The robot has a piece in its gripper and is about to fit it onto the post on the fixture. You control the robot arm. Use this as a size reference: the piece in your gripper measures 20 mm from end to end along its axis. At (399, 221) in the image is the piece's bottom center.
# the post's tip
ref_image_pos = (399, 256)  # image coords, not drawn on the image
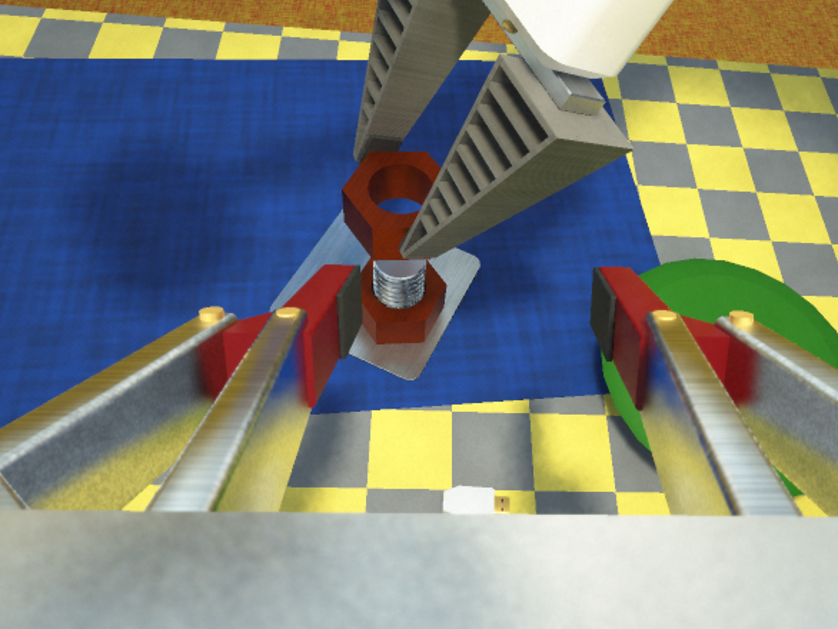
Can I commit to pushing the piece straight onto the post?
Yes. It's lined up and straight, so push it straight on.

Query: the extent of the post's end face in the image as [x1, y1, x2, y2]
[374, 237, 424, 277]

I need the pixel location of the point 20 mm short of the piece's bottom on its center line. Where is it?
(400, 189)

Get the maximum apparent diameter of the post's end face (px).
50 px

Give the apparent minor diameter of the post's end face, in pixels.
40 px

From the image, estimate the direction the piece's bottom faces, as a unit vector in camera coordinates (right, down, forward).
[-0.11, 0.54, 0.84]

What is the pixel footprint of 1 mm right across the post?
2.3

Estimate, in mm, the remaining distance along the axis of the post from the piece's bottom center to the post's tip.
24.4 mm

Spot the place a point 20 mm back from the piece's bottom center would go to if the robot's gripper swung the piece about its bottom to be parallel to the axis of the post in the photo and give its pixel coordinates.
(400, 189)

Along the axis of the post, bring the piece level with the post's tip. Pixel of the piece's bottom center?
(398, 256)
